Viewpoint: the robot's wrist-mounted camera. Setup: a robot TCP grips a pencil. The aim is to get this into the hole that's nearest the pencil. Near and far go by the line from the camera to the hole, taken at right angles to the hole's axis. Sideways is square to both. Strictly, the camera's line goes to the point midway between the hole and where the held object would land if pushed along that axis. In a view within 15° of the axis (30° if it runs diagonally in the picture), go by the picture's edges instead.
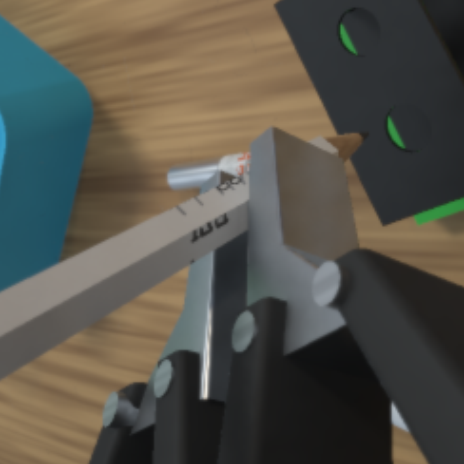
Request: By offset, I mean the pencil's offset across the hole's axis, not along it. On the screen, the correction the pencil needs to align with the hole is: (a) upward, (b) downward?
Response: (b) downward

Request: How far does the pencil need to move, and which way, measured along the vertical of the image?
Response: 3 mm toward the bottom

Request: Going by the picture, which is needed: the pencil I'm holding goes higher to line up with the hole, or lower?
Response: lower

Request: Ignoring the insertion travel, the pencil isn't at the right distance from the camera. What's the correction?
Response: Move it farther from the camera.

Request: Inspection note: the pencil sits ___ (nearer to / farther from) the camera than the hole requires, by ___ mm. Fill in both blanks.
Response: Nearer to, 2 mm
